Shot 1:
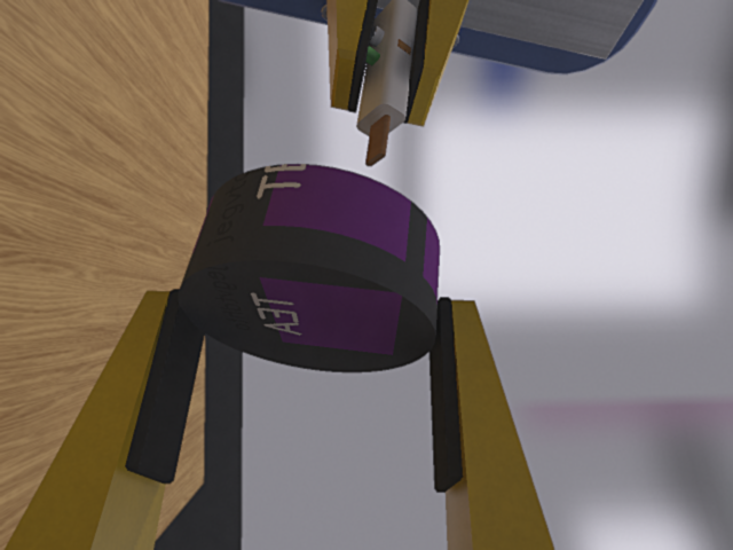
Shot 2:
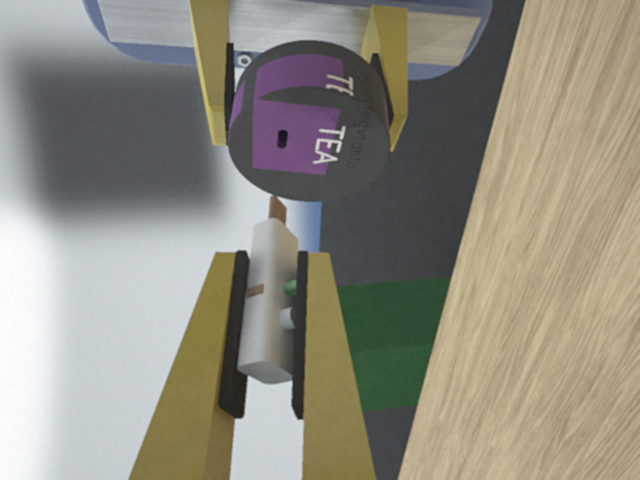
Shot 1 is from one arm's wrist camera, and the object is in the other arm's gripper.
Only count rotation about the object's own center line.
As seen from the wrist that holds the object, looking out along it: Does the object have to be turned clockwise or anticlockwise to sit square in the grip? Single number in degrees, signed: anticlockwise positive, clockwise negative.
-29

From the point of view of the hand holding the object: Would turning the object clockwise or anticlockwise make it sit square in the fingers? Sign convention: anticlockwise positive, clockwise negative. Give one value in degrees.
-29

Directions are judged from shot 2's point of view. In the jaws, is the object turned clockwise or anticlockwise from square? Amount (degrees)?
Anticlockwise, 29°

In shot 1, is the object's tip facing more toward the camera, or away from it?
Toward
